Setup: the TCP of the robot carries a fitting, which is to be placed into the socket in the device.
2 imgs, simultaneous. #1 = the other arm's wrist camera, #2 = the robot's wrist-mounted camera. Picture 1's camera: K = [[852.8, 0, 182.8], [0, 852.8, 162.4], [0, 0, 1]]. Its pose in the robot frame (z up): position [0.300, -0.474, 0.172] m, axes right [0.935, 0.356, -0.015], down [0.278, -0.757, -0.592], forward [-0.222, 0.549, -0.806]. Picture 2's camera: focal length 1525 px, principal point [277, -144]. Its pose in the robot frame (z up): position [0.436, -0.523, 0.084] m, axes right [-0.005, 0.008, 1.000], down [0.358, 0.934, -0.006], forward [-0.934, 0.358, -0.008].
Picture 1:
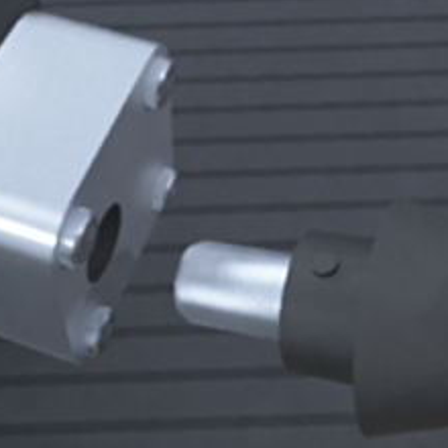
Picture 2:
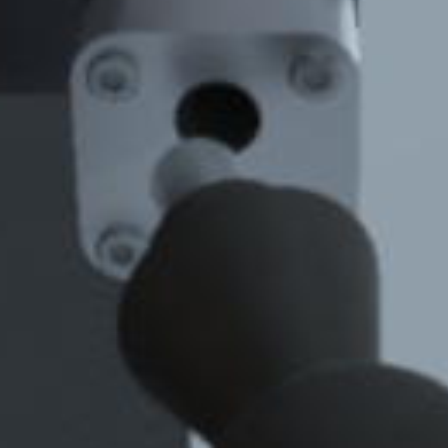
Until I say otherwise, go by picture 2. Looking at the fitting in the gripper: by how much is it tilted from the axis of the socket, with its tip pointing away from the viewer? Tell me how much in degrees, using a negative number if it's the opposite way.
2
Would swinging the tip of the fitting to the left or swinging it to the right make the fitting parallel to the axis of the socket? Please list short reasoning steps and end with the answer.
Tip at [192, 173]
30 mm back along its center line: [262, 329]
If it were straight, that would be at [174, 339]
The difference has a component of 86.7 px to the right
At about 9.96 px/mm, that's 86.7 / 9.96 = 8.7 mm
Its rear end leans asin(8.7 / 30) = 17° that way, so its tip points to the left
Answer: right
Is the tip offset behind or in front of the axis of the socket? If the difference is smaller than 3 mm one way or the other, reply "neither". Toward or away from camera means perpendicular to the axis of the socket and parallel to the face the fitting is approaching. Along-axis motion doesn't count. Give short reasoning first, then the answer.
Picture 2: tip at [192, 173], socket at [217, 119]
Picture 1: tip at [191, 280], socket at [104, 243]
Let g be the gap along the axis, d the offset away from picture 2's camera, and s the offset to the right in picture 2
s ≈ -2.5 mm
In picture 2 it looks 6.6 mm out along the axis: 0.51 g + 0.86 d + 0.01 s = 6.6
In picture 1 it looks 12.4 mm out along the axis: 0.96 g + 0.15 d - 0.23 s = 12.4
Solving: g = 12.2 mm, d = 0.4 mm
Answer: neither
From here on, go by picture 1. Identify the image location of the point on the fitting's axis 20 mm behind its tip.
[339, 306]
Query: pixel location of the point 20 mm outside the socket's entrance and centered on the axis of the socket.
[248, 290]
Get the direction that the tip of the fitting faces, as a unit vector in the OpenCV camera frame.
[-0.89, -0.10, 0.45]
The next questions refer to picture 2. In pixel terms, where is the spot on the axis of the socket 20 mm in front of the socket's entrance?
[210, 210]
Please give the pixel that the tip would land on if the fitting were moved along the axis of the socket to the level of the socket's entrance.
[197, 120]
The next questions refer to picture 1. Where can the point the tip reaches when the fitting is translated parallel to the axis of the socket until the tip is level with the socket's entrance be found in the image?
[106, 252]
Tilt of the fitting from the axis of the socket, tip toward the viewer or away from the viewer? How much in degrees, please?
15° away
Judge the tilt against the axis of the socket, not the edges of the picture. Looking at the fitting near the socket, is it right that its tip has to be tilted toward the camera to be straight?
Yes
